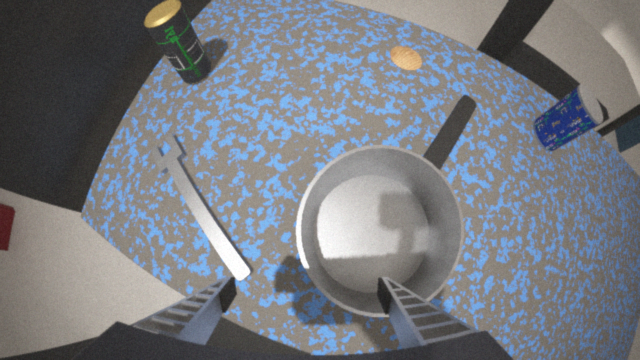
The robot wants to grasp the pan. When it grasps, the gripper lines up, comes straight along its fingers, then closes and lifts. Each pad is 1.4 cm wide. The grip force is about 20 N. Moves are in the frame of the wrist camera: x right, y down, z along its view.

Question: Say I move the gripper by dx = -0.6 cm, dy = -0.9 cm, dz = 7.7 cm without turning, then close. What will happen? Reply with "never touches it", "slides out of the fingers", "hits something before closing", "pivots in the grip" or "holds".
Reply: pivots in the grip
